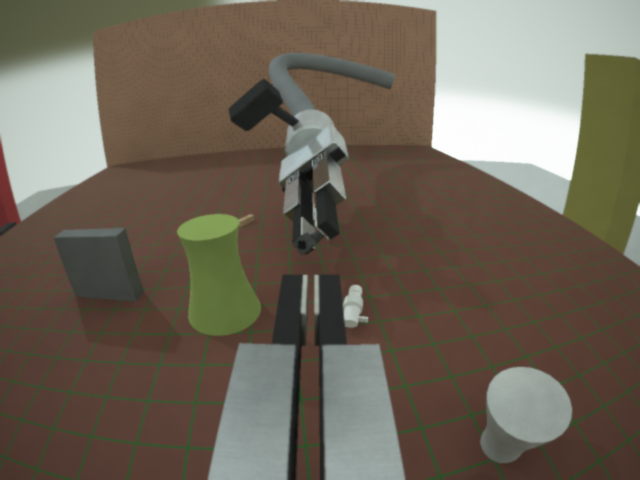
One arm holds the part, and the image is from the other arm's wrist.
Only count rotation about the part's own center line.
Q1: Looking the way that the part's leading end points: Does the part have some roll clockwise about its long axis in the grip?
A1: yes
